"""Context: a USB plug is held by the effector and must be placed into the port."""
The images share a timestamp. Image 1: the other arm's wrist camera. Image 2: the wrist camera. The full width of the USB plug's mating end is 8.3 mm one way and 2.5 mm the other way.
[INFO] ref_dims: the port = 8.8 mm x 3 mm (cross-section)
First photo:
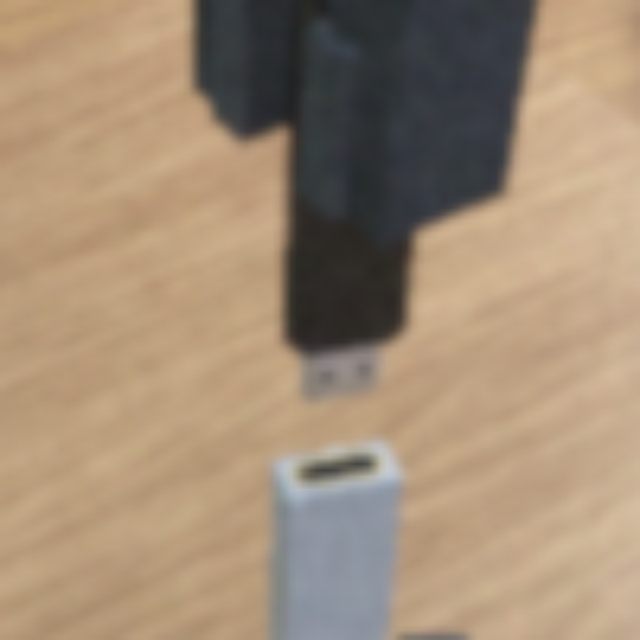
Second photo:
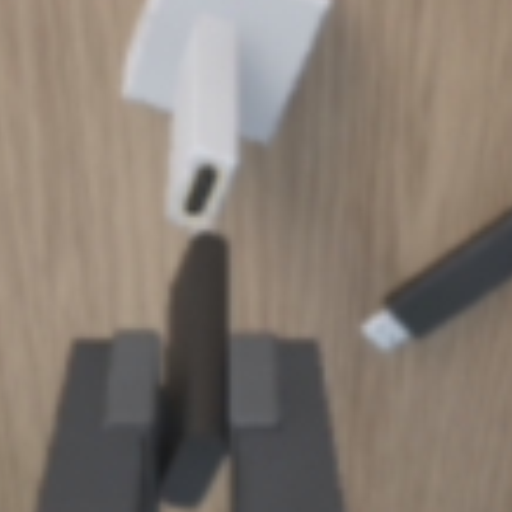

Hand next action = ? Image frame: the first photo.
It's lined up and straight, so push it straight in.
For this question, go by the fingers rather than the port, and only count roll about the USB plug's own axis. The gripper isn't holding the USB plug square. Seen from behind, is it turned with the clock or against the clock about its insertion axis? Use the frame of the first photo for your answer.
It's turned with the clock.
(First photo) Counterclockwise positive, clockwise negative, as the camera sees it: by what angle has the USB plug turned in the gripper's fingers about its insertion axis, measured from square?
-20°
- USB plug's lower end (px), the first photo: (340, 390)
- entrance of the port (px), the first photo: (337, 468)
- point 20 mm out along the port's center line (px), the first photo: (346, 312)
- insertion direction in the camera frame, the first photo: [0.01, 0.64, 0.77]
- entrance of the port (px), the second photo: (200, 191)
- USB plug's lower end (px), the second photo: (199, 236)
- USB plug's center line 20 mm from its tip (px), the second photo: (197, 329)
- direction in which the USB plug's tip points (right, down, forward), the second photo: [0.00, -0.67, 0.74]
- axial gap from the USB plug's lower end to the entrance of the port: 10.5 mm
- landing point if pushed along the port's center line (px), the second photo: (201, 192)
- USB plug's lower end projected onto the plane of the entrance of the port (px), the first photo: (336, 470)
